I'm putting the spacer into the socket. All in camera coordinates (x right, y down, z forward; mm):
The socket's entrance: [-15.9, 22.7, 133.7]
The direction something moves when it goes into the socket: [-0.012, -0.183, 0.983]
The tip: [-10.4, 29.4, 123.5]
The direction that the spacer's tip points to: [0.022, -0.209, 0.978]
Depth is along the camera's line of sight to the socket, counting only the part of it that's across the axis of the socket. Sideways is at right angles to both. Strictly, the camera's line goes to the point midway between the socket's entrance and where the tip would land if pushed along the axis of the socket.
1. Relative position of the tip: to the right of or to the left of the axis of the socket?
right

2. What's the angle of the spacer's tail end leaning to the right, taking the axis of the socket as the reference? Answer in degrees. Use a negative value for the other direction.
-1.6

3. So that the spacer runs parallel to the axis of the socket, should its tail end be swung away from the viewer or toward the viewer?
toward

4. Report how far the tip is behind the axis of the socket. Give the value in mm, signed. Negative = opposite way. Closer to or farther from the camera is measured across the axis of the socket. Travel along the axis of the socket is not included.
+3.4
